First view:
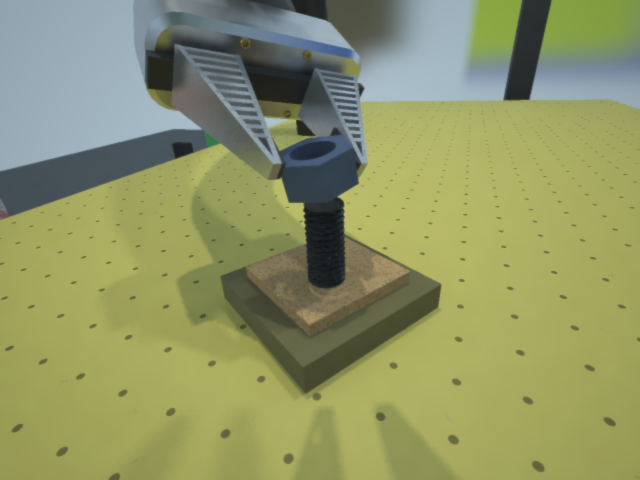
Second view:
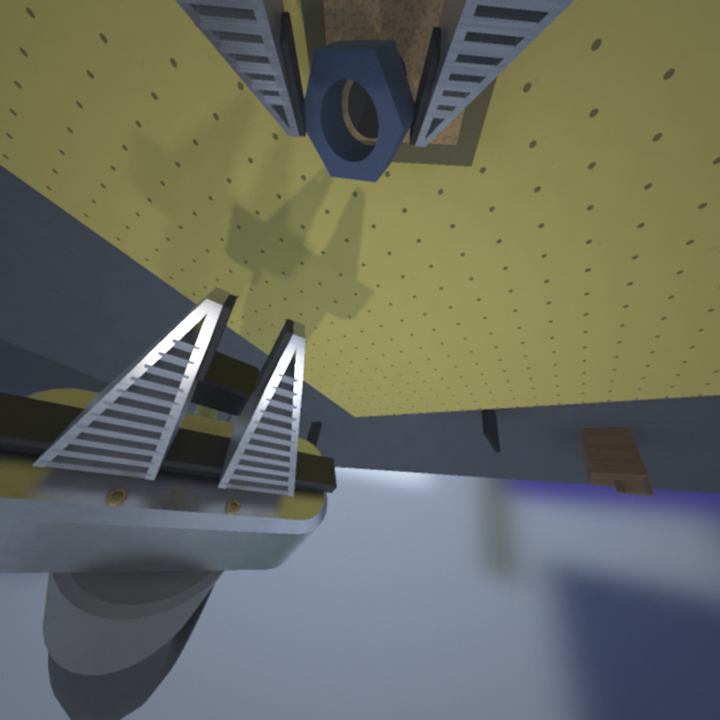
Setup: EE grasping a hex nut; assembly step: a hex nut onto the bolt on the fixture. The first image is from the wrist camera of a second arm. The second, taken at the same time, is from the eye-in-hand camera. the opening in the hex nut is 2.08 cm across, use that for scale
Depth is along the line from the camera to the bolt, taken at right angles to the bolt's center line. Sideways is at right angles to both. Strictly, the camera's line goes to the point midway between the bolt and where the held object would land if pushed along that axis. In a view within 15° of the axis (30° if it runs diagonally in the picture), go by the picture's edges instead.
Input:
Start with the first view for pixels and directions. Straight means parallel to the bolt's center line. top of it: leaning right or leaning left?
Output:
left
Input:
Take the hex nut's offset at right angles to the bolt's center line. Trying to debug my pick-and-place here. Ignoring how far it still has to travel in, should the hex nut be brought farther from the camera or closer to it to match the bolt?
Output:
Closer
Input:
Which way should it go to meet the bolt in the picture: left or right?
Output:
Right
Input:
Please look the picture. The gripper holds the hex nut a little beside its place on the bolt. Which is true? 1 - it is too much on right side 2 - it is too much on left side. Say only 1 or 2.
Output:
2
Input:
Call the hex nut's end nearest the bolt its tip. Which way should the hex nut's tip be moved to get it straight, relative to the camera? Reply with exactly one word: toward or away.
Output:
toward
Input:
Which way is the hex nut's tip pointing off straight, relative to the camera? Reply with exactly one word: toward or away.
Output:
away
